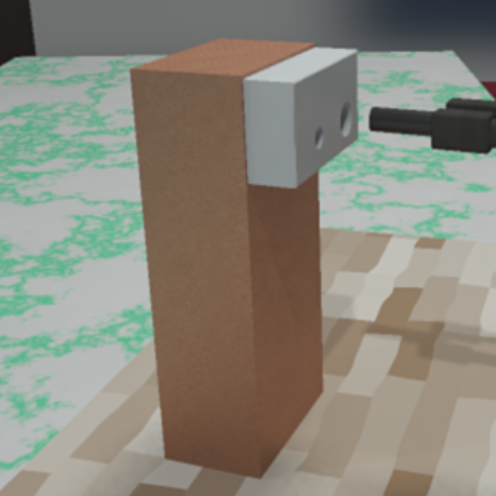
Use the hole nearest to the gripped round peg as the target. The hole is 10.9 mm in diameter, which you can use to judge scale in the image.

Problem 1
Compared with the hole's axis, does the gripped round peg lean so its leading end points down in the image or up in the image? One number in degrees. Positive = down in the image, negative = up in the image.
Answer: -0.4
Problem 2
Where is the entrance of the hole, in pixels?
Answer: [346, 119]
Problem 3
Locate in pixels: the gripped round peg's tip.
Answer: [372, 119]
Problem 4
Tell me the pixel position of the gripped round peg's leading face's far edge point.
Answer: [376, 119]
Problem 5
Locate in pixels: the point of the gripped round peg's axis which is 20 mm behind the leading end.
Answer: [425, 123]
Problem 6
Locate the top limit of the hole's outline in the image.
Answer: [347, 104]
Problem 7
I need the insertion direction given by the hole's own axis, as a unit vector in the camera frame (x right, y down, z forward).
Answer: [-0.95, -0.10, 0.31]
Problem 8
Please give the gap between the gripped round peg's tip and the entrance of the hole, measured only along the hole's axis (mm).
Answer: 10.0 mm
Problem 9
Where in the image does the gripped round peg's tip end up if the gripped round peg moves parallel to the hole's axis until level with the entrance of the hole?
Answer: [346, 117]
